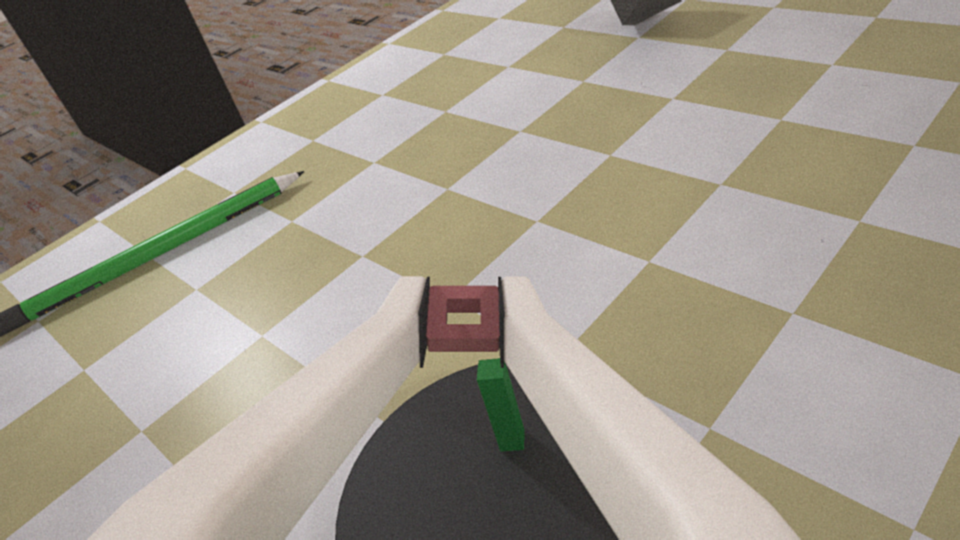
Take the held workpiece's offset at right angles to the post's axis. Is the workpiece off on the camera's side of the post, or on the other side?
the camera's side

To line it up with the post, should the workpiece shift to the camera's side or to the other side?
the other side

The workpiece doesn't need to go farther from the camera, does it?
Yes, it does.

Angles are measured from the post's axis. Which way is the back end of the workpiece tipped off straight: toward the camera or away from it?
The back end is tipped toward the camera.

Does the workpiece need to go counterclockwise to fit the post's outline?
No

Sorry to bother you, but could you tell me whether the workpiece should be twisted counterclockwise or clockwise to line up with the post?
Clockwise

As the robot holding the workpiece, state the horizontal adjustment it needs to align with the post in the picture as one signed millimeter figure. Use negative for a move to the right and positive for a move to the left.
-2.7 mm

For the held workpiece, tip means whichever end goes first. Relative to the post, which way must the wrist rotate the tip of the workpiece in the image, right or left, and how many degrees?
Right, 11 degrees

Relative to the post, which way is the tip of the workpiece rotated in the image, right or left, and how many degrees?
Left, 11 degrees
